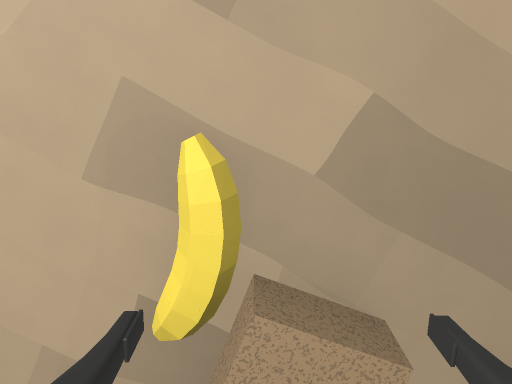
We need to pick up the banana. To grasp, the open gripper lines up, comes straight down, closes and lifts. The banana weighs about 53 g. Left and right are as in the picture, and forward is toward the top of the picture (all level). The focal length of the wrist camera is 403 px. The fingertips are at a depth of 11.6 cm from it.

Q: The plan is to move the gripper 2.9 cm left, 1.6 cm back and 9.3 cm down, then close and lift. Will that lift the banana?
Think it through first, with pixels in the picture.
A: Open fingertips: (138, 251) and (296, 254)
Their height above the table: 0.9 cm
Way in: clear.
The fingers overlap it by 1.8 cm from their tips.
Width at the pads: 3.2 cm
Once gripped, the pads press on it about 5° from head-on.
Weight: about 53 g
Center of mass: (199, 251), 0.5 cm horizontally from the middle of where it's gripped
The pads can hold that.
Answer: Yes.
